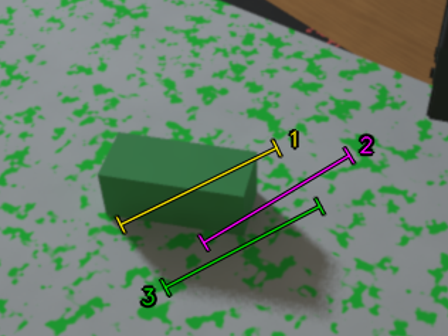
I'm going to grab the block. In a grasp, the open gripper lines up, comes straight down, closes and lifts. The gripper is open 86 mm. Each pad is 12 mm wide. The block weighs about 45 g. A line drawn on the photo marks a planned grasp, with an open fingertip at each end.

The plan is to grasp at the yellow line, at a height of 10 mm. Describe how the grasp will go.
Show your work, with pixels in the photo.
Open fingertips: [120, 224] and [276, 148]
Way in: clear.
The fingers overlap it by 16 mm from their tips.
Width at the pads: 48 mm
Once gripped, the pads press on it about 10° from head-on.
Weight: about 45 g
Center of mass: [180, 183], 5 mm horizontally from the middle of where it's gripped
The pads can hold that.
Answer: It's held firmly, and lifts cleanly.
